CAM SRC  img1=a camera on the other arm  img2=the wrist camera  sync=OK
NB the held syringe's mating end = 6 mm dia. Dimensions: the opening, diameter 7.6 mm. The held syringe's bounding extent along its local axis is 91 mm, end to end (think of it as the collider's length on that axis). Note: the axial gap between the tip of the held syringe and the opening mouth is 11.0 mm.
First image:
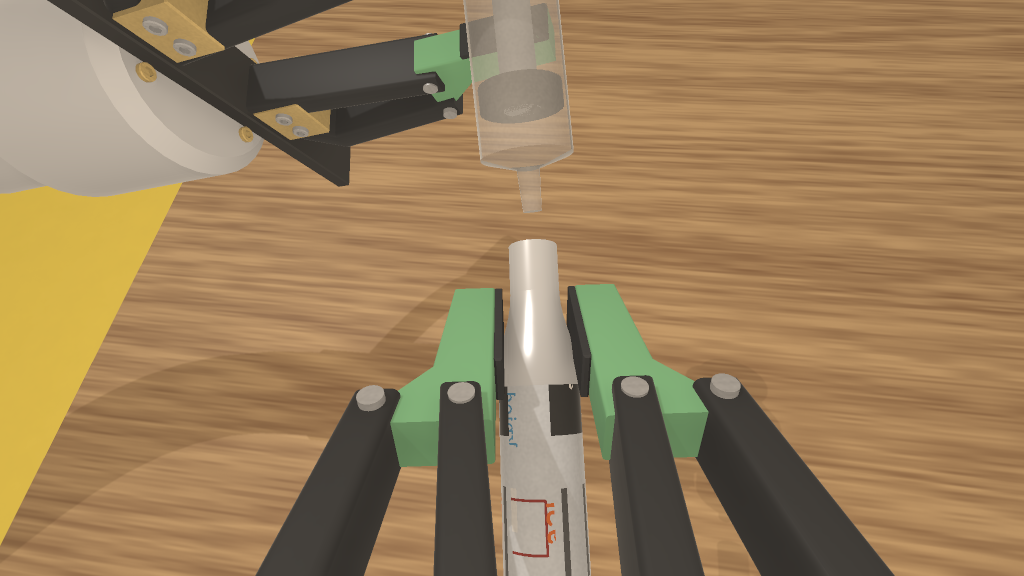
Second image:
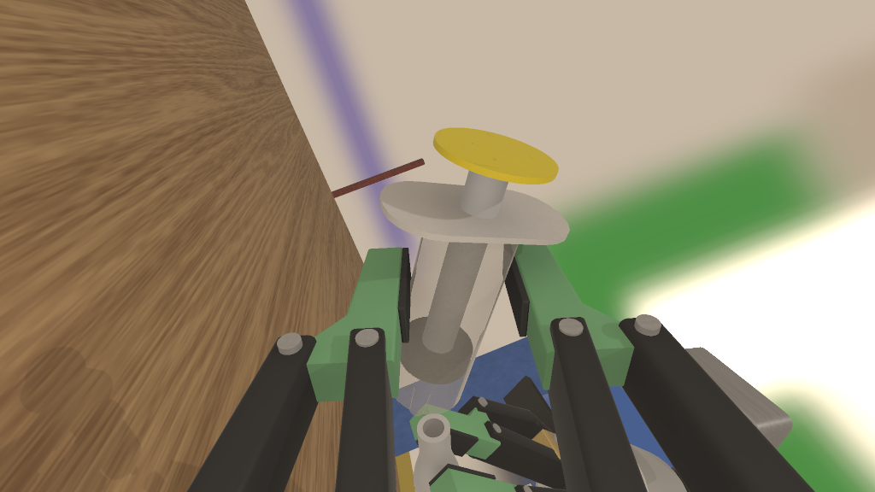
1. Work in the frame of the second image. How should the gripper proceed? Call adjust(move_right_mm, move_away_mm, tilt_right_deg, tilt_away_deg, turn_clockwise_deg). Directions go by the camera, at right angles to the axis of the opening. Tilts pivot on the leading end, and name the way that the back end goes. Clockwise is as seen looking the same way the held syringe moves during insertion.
adjust(5.2, 0.5, -15, 1, 0)
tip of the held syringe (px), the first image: [532, 211]
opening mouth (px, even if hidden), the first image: [532, 246]
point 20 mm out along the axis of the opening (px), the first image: [529, 170]
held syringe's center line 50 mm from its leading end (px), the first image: [512, 14]
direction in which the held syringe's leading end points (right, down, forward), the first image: [0.10, 0.99, 0.04]
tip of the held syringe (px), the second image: [416, 410]
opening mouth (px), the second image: [433, 427]
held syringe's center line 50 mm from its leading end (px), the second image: [452, 293]
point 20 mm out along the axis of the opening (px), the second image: [430, 389]
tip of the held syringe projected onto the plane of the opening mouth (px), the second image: [418, 430]
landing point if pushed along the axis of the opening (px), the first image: [534, 252]
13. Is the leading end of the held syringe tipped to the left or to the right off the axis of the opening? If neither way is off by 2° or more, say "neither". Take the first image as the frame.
right
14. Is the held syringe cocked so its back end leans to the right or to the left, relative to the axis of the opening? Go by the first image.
left
